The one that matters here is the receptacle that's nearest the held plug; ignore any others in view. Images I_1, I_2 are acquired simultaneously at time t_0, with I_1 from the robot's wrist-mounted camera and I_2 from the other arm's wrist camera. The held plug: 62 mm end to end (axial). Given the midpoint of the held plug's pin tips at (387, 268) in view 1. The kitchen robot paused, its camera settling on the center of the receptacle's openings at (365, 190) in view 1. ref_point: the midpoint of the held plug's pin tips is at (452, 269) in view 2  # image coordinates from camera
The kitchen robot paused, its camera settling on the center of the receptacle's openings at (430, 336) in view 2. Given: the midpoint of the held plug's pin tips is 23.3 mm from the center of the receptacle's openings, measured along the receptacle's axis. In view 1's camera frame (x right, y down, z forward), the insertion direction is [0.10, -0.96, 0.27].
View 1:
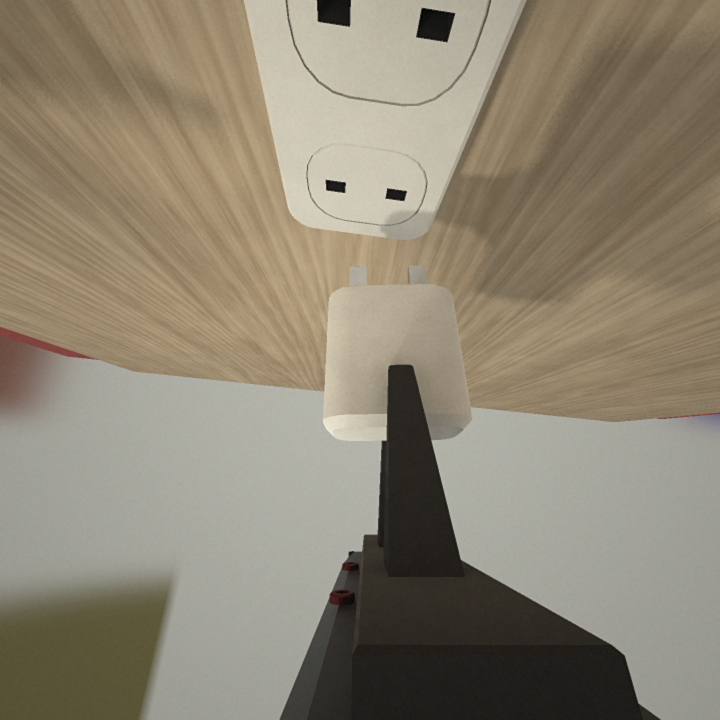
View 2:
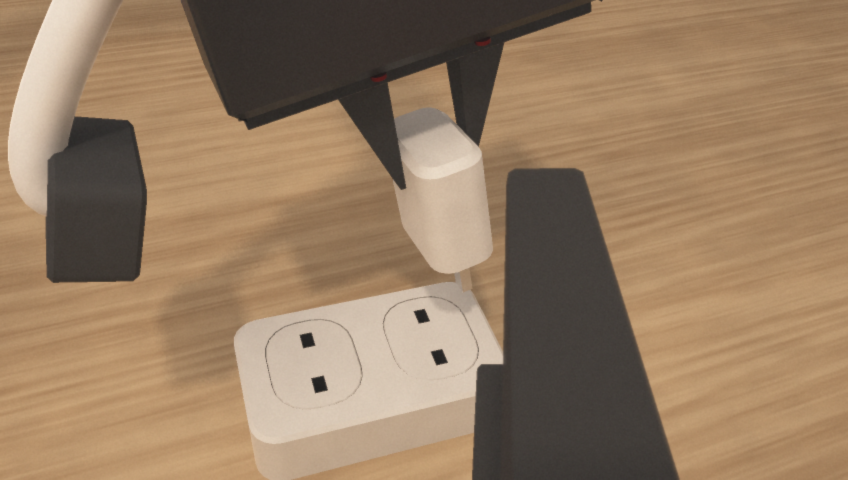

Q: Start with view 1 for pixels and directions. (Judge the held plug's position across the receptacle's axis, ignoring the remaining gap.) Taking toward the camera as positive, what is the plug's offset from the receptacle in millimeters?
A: -12 mm
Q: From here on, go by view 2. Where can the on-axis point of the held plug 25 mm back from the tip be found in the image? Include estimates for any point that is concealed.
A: (443, 220)
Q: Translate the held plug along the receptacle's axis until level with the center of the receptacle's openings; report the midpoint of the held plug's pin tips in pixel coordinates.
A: (447, 310)
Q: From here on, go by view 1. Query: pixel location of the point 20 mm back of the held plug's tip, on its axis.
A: (389, 312)
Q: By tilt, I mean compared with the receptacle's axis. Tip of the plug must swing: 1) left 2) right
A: 2
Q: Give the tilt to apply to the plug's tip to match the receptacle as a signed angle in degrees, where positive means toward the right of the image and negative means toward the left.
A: +6°
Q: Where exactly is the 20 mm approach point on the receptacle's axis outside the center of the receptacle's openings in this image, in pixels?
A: (360, 237)
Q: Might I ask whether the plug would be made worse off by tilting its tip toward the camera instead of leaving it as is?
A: No
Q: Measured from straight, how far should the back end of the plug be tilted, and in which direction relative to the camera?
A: 10°, away from the camera
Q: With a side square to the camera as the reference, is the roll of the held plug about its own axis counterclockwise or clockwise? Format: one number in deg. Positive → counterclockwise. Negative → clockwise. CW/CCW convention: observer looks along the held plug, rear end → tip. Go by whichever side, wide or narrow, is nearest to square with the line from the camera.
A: -6
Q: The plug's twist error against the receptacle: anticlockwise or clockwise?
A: The twist error is anticlockwise.
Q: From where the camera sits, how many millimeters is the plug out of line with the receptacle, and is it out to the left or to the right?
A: 11 mm, to the right
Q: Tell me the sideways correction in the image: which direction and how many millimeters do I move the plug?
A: Left, 11 mm
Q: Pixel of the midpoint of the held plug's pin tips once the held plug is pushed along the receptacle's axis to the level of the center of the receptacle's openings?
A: (391, 217)
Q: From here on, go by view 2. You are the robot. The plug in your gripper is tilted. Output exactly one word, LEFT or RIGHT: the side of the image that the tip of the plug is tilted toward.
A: RIGHT
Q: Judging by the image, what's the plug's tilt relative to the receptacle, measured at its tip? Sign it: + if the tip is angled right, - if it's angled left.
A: 11°
